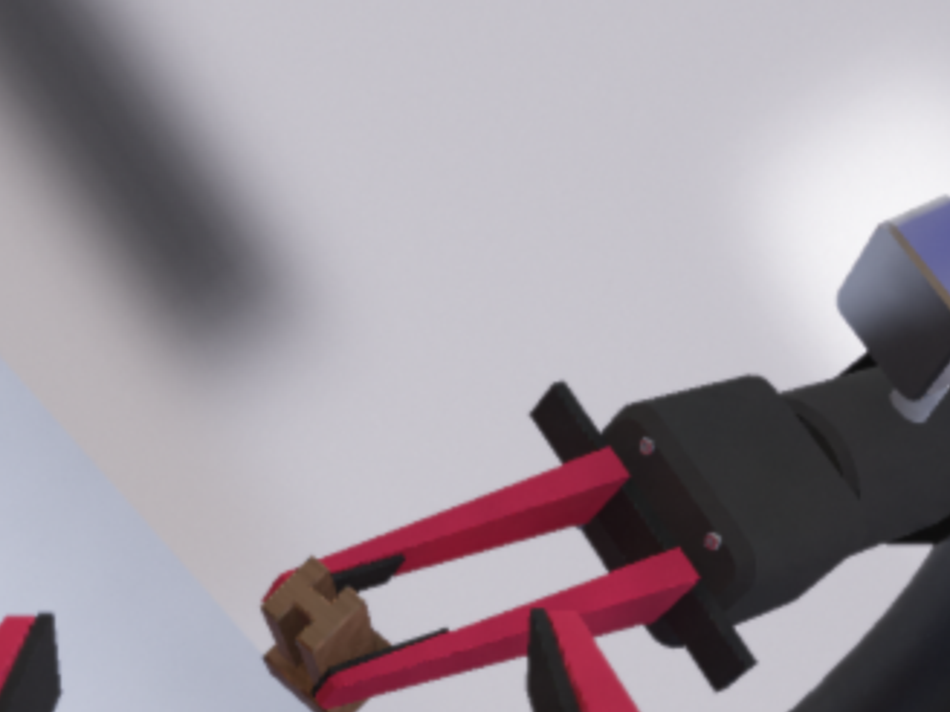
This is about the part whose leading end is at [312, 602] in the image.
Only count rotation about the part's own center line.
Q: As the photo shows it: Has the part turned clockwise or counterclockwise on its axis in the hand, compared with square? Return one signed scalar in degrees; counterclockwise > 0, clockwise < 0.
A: 18
